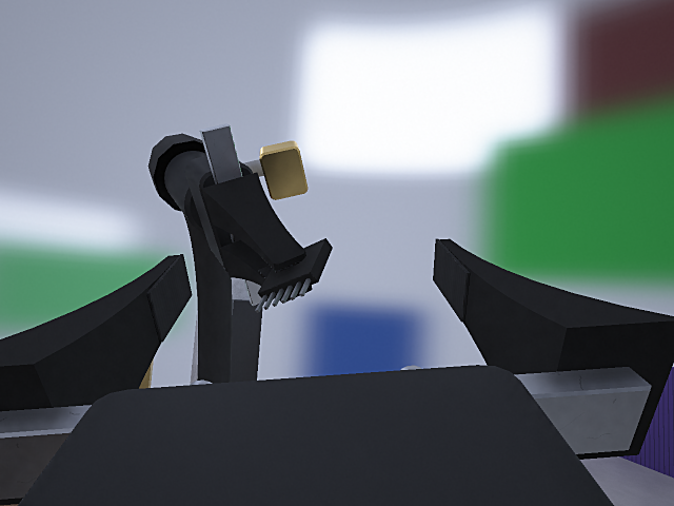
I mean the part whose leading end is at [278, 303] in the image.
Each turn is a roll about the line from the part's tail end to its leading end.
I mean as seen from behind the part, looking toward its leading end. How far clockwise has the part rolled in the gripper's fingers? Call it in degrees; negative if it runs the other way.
+26
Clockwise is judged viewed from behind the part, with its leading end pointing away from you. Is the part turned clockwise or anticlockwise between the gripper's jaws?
Clockwise
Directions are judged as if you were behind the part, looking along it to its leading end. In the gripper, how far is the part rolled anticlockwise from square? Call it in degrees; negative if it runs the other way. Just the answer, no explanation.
-26
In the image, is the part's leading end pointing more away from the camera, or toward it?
Toward
